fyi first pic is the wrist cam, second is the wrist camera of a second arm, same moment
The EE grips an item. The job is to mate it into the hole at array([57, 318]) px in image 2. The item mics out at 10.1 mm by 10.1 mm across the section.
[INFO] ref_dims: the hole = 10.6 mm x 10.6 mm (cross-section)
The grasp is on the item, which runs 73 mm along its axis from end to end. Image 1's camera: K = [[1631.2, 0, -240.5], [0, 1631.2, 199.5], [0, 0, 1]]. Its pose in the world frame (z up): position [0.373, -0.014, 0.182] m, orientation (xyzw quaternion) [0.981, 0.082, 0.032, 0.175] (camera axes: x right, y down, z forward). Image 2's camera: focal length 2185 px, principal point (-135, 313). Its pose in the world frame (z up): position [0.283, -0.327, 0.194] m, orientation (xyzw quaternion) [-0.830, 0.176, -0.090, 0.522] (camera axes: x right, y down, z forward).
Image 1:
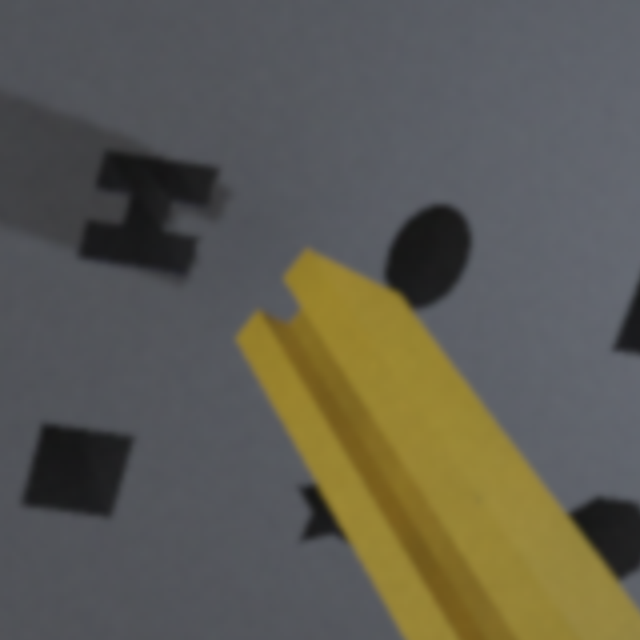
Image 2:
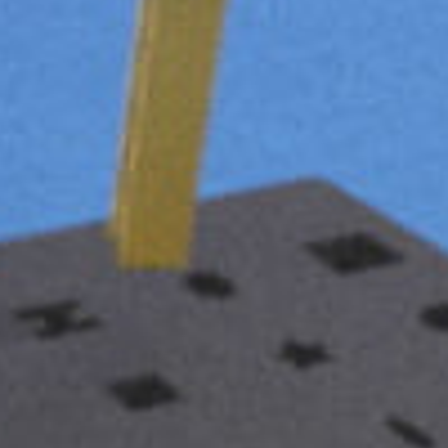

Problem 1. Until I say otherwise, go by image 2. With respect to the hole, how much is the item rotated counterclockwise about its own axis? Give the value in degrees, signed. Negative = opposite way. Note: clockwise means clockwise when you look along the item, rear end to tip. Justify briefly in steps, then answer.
Across its tip, its midline runs from (116, 252) to (175, 253)
Matched to the hole, that would run from (119, 257) to (172, 248)
So it's rolled about 18° clockwise
Answer: -18

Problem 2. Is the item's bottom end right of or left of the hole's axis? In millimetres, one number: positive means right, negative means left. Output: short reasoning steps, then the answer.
Tip at (146, 252), hole at (57, 318)
Gap along the axis ≈ 9.8 mm
Pushed straight in, it lands at (144, 310)
Its miss has a component of 86.8 px right
Scale that way ≈ 6.55 px/mm
Offset = 86.8 / 6.55 = 13.3 mm
Answer: 13.3

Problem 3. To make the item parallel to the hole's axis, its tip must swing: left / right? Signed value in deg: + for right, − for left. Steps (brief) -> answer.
Tip at (146, 252)
30 mm back along its center line: (172, 74)
If it were straight, that would be at (150, 65)
The difference has a component of 21.5 px right
At about 6.94 px/mm, that's 21.5 / 6.94 = 3.1 mm
Its rear end leans asin(3.1 / 30) = 6° that way, so its tip points left
Answer: 6

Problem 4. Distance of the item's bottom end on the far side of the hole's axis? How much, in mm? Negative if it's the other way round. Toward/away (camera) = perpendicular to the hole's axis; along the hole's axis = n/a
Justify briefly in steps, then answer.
Image 2: tip at (146, 252), hole at (57, 318)
Image 1: tip at (315, 313), hole at (147, 213)
Let g be the gap along the axis, d the offset away from image 2's camera, and s the offset to the right in image 2
s ≈ 13.3 mm
In image 2 it looks 10.1 mm out along the axis: 0.9 g + 0.44 d - 0.01 s = 10.1
In image 1 it looks 6.5 mm across the axis (right is positive): 0.97 d + 0.25 s = 6.5
Solving: g = 9.8 mm, d = 3.3 mm
Answer: 3.3

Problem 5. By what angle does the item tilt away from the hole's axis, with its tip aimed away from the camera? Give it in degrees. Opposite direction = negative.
6
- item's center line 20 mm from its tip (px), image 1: (408, 455)
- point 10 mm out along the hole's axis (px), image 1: (178, 255)
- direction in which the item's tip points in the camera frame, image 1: [-0.05, -0.48, 0.88]
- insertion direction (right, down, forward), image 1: [-0.03, -0.35, 0.94]
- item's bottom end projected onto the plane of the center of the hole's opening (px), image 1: (277, 269)

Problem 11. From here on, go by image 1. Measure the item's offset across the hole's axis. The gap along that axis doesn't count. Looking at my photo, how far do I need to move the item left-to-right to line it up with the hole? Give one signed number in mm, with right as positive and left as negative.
-12.5 mm

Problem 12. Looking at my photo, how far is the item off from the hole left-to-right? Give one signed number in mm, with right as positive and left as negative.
+12.5 mm
